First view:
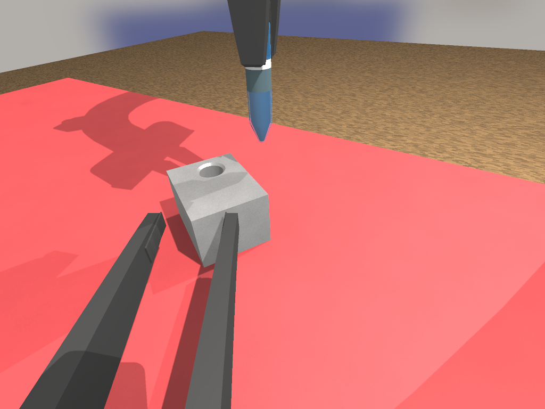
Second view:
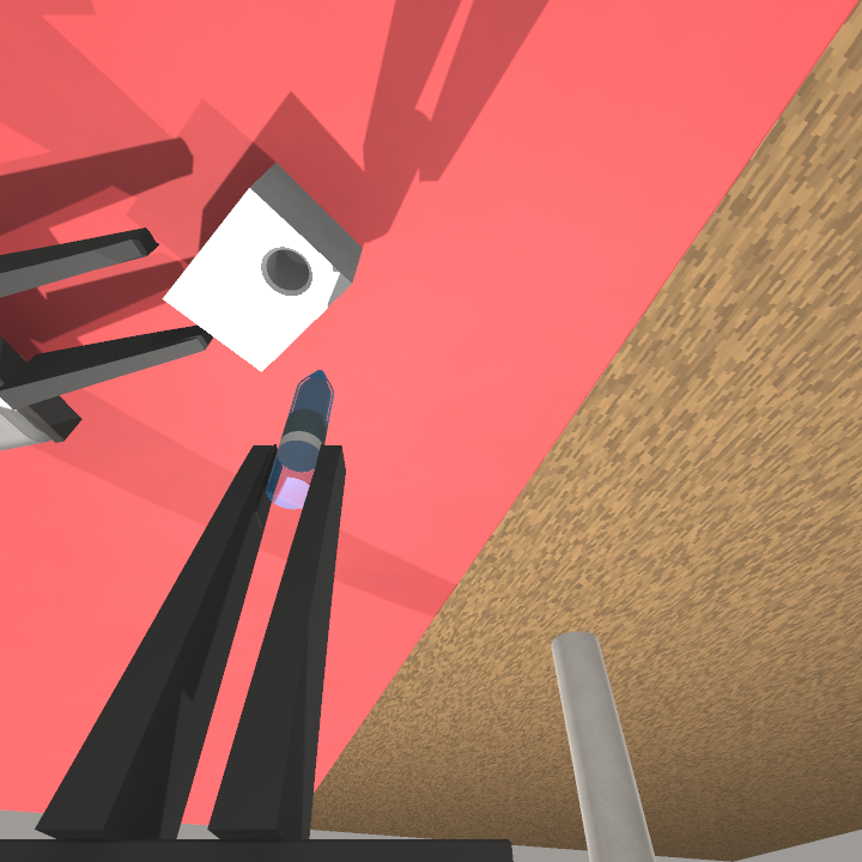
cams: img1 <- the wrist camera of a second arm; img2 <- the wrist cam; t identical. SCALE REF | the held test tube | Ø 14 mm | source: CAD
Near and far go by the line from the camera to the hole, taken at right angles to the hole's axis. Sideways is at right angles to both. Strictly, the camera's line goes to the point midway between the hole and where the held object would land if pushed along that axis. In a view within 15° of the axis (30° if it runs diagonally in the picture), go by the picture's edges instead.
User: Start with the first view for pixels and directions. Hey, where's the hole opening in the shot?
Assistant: [210, 169]
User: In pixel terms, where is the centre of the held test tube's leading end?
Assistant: [261, 141]
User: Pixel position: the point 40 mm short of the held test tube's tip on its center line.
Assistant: [258, 73]
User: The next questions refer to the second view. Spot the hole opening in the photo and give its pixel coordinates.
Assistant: [286, 272]
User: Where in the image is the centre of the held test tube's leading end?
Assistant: [320, 373]
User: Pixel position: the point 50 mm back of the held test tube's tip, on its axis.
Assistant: [298, 462]
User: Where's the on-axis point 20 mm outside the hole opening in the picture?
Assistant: [273, 295]
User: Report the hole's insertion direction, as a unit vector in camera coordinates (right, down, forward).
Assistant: [0.00, -0.65, 0.76]
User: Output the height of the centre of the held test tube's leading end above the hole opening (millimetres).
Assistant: 18.0 mm
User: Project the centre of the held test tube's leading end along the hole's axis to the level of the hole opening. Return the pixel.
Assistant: [327, 349]
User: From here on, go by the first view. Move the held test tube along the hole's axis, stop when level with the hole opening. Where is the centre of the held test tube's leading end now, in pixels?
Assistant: [263, 166]
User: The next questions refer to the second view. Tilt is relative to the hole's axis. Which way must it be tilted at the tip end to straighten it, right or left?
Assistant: right
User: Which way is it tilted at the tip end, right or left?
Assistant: left
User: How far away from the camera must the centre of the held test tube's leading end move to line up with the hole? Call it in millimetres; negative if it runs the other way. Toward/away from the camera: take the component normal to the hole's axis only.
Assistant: -24.4
